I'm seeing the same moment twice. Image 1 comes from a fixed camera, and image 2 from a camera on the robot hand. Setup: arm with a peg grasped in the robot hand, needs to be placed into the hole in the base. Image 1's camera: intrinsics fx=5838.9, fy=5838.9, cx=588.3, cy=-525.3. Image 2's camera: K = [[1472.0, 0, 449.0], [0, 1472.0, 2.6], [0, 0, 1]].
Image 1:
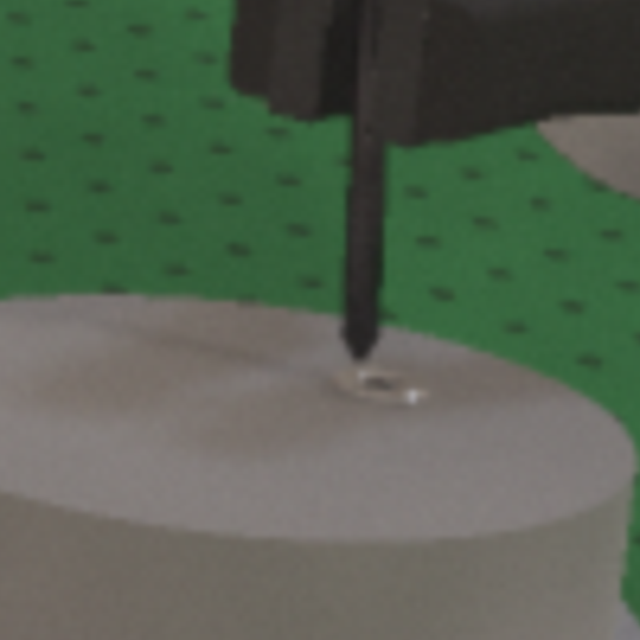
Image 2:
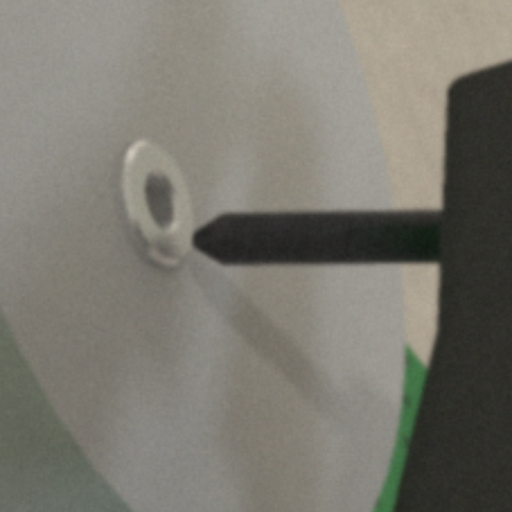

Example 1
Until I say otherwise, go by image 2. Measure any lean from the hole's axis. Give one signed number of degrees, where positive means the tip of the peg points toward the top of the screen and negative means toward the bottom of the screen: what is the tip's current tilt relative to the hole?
14

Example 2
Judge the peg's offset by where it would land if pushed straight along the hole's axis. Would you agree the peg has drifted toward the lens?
No

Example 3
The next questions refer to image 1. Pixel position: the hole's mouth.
(380, 381)

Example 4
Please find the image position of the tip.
(359, 360)

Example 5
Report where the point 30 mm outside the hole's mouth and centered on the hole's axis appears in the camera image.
(411, 123)

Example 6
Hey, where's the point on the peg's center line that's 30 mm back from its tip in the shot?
(371, 94)

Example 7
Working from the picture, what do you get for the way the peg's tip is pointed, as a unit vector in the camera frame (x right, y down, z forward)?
[-0.04, 0.99, -0.11]

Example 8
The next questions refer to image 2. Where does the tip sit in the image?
(195, 239)

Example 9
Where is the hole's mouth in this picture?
(162, 201)

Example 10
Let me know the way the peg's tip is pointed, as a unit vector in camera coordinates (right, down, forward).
[-0.96, 0.06, 0.27]

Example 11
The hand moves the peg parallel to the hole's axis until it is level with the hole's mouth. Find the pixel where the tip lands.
(183, 243)

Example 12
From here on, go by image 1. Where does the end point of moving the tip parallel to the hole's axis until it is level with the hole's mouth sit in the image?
(358, 371)
